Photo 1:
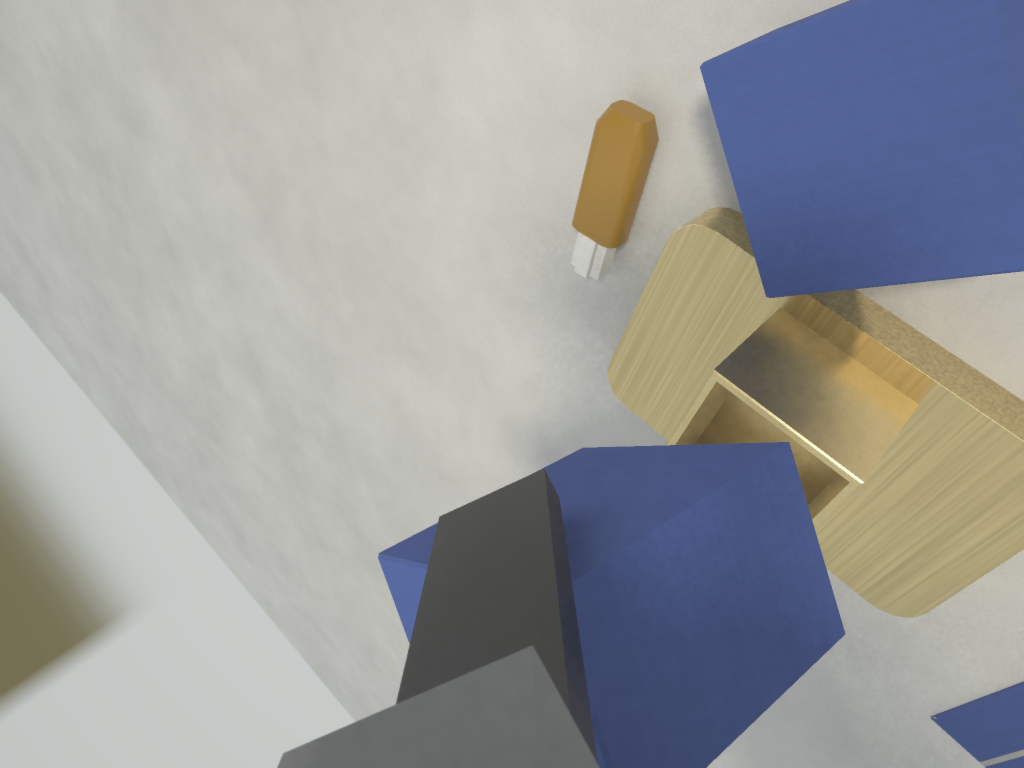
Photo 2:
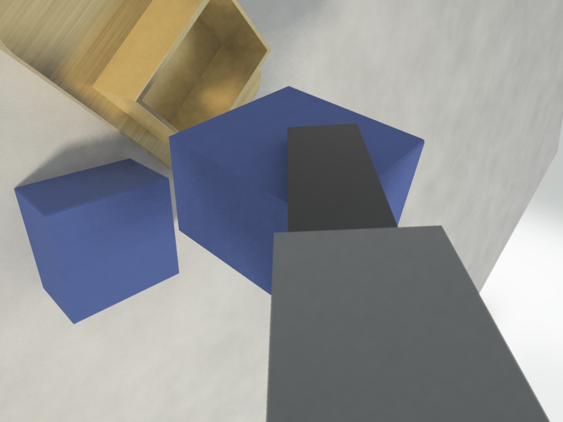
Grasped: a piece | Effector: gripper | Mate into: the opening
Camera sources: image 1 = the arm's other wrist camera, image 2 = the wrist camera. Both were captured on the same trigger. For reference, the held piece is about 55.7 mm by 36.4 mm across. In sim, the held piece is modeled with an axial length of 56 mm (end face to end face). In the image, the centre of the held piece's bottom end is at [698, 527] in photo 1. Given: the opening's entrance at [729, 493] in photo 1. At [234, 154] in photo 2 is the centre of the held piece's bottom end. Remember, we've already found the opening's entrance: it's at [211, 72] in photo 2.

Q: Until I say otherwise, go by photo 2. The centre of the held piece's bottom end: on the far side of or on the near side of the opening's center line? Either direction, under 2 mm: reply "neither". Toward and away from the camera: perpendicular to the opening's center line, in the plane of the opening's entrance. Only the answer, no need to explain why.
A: Near side
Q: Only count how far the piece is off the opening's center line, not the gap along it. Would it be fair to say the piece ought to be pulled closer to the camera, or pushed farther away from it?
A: pushed
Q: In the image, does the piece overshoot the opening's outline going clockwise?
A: Yes.
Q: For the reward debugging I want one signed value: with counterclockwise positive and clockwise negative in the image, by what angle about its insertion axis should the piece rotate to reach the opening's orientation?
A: 38°
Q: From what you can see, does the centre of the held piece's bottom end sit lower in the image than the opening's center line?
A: Yes
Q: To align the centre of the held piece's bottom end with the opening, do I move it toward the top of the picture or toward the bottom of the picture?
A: Up
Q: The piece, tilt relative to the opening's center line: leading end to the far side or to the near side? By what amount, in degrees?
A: 9 degrees to the near side
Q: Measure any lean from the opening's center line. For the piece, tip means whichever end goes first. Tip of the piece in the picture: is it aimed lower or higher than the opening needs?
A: higher
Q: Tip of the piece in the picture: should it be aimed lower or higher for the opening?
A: lower
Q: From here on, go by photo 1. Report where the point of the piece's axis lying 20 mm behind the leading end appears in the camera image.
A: [632, 572]
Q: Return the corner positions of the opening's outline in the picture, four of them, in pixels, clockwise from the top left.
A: [716, 381], [850, 482], [741, 589], [638, 501]
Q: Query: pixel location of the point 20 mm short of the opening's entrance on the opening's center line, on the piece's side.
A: [690, 538]
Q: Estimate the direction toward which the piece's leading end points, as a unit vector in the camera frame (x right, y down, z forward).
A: [0.77, -0.32, 0.55]
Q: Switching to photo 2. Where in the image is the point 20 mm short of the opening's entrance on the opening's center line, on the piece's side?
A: [242, 79]
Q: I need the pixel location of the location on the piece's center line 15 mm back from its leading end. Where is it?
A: [266, 171]
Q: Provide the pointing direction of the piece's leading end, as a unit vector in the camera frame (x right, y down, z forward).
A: [-0.77, -0.44, 0.46]
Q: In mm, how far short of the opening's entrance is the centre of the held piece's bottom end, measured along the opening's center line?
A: 39.9 mm
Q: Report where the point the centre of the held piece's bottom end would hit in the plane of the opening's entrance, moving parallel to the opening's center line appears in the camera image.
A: [172, 130]
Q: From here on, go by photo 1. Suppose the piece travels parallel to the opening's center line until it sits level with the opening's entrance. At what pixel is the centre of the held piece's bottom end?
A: [785, 427]
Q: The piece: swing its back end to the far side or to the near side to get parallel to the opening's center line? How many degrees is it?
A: 3 degrees to the far side
